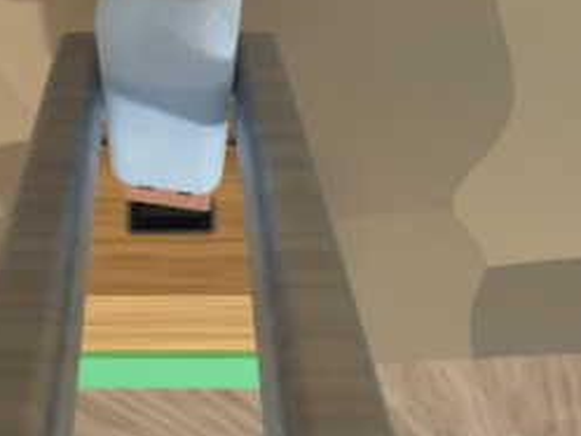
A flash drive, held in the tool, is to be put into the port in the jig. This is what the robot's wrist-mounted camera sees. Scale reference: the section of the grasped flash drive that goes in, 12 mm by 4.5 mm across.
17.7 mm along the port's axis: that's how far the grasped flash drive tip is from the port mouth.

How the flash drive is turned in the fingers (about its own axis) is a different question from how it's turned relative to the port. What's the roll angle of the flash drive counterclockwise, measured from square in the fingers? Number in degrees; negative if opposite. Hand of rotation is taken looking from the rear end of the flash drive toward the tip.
-9
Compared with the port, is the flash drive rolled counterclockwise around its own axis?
No
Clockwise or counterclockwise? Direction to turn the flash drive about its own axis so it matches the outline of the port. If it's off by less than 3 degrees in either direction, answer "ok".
Counterclockwise
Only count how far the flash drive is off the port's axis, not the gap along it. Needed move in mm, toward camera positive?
-3.4 mm
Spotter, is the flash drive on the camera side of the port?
Yes
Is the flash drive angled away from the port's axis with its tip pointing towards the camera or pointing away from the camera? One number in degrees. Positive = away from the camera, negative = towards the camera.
0
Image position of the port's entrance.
[171, 215]
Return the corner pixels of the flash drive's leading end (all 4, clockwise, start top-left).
[129, 169], [213, 181], [209, 212], [123, 199]
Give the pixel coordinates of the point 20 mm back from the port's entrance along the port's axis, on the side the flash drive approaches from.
[171, 160]
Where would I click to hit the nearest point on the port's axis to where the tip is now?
[171, 167]
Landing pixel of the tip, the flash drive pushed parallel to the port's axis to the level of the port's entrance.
[168, 236]
